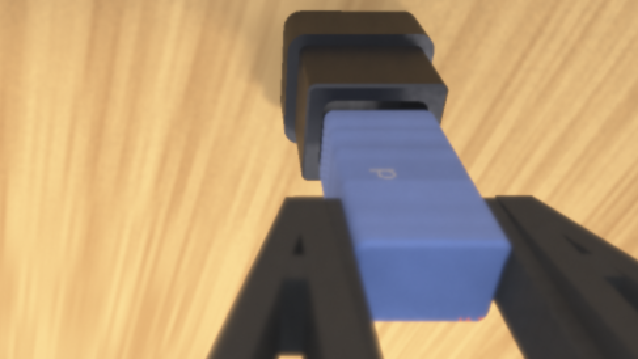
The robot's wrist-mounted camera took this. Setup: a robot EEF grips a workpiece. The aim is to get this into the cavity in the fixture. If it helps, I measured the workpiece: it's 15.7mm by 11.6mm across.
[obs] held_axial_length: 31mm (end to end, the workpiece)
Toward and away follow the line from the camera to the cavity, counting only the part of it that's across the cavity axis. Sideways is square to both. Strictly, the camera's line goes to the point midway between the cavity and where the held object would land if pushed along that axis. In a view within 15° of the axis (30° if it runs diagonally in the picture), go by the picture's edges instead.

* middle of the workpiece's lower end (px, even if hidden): [374, 145]
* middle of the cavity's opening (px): [371, 136]
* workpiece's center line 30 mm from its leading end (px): [424, 282]
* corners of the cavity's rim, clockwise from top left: [323, 101], [430, 101], [415, 168], [317, 168]
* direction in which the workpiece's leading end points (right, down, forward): [-0.01, -0.59, 0.81]
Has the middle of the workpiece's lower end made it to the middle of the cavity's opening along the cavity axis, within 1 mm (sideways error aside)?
no
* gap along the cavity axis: 7.0 mm
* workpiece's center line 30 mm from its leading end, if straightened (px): [426, 289]
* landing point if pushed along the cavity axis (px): [366, 122]
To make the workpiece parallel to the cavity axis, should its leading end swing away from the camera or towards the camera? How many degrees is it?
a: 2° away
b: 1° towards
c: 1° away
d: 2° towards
d
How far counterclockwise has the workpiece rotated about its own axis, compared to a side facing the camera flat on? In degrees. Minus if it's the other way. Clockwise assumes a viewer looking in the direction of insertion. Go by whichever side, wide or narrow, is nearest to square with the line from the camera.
-25
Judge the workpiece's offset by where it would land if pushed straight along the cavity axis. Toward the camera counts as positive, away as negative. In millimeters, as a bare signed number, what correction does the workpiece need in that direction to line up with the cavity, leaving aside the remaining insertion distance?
-2.8
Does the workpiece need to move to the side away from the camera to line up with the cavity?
Yes
